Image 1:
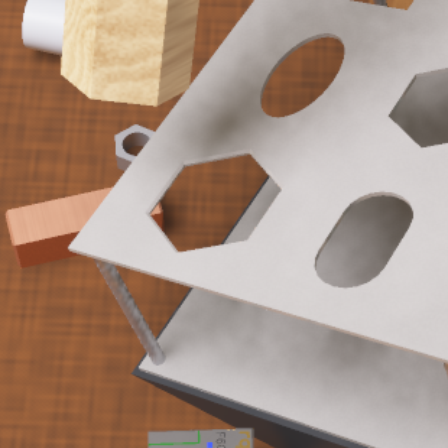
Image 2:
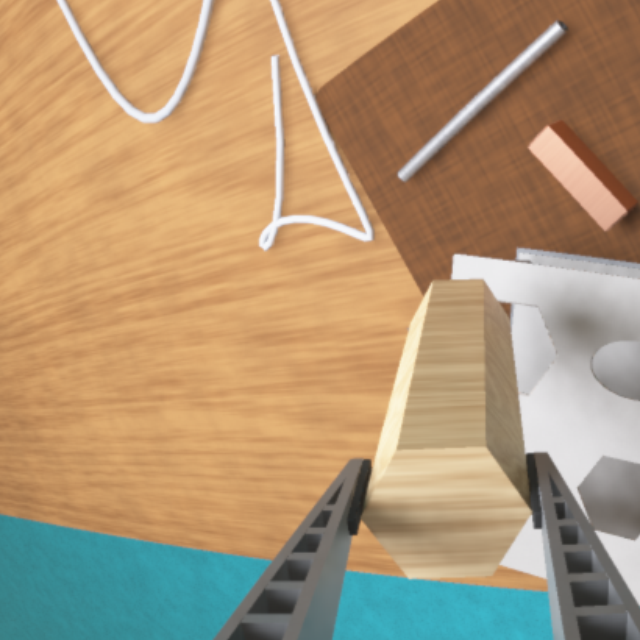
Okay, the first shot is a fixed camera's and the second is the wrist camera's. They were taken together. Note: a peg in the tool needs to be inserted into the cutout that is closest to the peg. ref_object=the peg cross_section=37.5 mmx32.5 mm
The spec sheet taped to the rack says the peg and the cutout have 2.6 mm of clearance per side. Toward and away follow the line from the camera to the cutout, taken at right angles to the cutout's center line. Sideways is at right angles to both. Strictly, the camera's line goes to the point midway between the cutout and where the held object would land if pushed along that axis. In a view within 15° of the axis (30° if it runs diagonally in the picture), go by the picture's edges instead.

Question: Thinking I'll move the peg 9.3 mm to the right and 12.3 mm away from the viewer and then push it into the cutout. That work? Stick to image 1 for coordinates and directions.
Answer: Not yet. That move goes the wrong way. Tilt the peg's back end 28.3 deg to the left and 13.3 deg toward the viewer, pivoting on its leading end. Roll it 5.3 deg clockwise, as seen from its back end. Move the peg 9.3 mm to the right and 12.3 mm toward the viewer. Then slide it straight in.

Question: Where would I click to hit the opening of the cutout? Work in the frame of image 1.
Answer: (214, 199)

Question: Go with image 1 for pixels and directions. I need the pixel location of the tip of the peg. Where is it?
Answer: (125, 81)

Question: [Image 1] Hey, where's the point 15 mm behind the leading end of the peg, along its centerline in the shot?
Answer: (129, 32)

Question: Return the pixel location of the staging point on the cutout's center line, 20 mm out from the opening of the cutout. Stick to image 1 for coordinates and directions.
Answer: (194, 155)

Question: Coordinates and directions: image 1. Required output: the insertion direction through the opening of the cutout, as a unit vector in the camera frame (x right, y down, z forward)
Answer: [0.24, 0.59, 0.77]

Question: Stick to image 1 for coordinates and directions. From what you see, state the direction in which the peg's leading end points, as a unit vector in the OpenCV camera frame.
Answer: [-0.16, 0.85, 0.51]

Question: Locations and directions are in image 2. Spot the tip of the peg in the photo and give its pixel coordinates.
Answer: (460, 321)

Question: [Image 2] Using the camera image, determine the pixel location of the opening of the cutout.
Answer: (510, 347)

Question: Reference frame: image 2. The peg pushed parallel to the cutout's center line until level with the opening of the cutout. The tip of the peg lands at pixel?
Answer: (515, 312)

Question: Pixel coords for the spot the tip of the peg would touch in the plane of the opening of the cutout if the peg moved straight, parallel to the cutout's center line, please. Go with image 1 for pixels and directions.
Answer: (176, 187)
